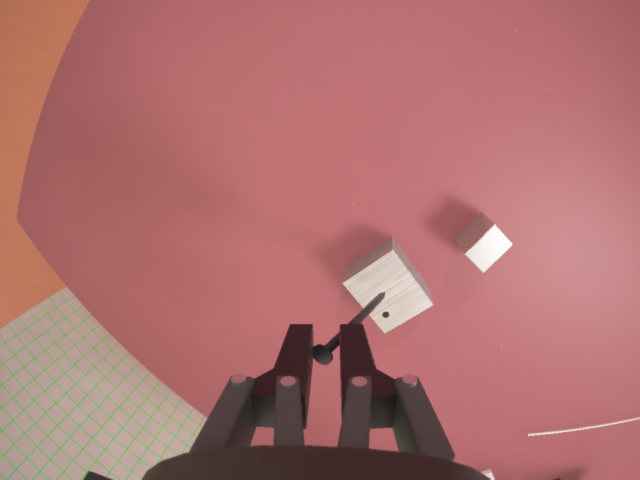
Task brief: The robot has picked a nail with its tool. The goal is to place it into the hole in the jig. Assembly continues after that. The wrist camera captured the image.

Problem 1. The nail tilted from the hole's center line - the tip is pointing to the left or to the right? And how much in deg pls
right, 21°
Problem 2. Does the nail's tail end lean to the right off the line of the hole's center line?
no
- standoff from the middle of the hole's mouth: 9.6 mm
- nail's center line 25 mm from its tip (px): (367, 310)
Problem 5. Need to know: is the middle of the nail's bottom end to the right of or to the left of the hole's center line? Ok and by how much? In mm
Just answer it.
left, 0.6 mm
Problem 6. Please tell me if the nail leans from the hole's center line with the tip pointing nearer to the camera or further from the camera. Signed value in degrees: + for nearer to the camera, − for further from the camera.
-5
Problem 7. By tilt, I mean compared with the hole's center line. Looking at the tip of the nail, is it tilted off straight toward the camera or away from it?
Away
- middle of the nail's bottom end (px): (385, 292)
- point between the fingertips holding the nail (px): (326, 339)
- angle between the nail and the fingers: 29°
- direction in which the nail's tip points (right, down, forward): [0.52, -0.23, 0.82]
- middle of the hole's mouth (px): (385, 314)
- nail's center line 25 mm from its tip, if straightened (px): (384, 315)
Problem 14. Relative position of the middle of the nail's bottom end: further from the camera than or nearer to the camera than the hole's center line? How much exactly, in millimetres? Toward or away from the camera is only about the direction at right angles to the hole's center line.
nearer, 20.8 mm
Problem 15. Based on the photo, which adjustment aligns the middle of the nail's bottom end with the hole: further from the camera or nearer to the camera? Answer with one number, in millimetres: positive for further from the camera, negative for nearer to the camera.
+20.8
